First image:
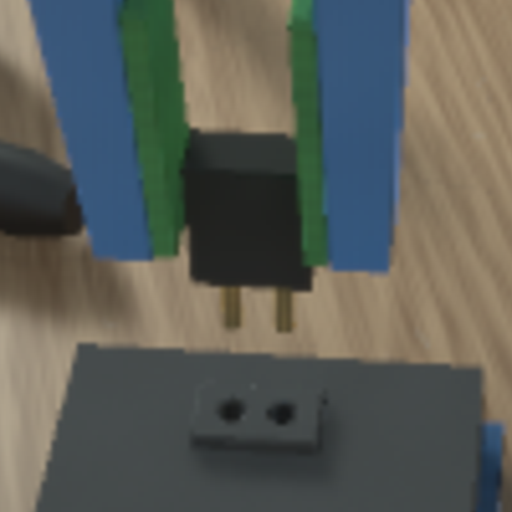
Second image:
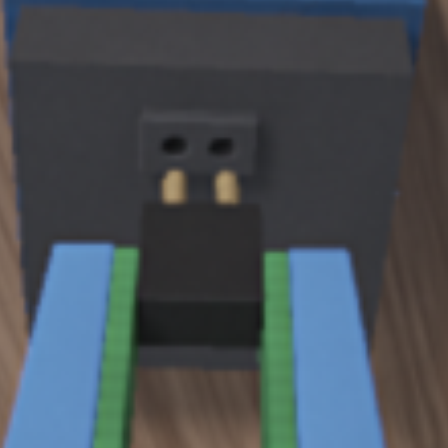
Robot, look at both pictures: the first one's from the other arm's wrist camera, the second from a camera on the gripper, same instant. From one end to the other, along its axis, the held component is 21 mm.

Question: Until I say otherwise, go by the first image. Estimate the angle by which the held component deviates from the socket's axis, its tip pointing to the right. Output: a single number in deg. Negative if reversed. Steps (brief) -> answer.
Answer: Tip at (259, 325)
20 mm back along its center line: (247, 157)
If it were straight, that would be at (243, 163)
The difference has a component of 5.0 px to the right
At about 11.31 px/mm, that's 5.0 / 11.31 = 0.4 mm
Its tail end leans asin(0.4 / 20) = 1° that way, so its tip points to the left
Final answer: -1
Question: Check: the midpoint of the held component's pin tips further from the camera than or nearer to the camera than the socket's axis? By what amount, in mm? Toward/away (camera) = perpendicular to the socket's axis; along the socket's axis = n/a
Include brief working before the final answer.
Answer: The first image: tip at (259, 325), socket at (257, 411)
The second image: tip at (201, 179), socket at (198, 148)
Let g be the gap along the axis, d the offset away from the first image's camera, and s the offset to the right in the first image
s ≈ 1.0 mm
In the first image it looks 8.2 mm out along the axis: 0.68 g + 0.73 d = 8.2
In the second image it looks 3.0 mm out along the axis: 0.63 g - 0.76 d - 0.16 s = 3.0
Solving: g = 8.7 mm, d = 3.1 mm
Final answer: 3.1 mm further
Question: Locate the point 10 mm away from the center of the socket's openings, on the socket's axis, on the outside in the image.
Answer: (250, 339)
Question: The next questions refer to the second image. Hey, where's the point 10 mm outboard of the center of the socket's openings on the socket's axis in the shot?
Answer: (196, 210)
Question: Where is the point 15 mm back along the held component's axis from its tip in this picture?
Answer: (200, 280)
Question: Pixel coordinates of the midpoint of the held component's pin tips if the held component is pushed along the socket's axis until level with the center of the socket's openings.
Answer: (203, 125)
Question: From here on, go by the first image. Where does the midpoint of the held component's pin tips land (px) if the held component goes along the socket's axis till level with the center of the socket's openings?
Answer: (265, 388)
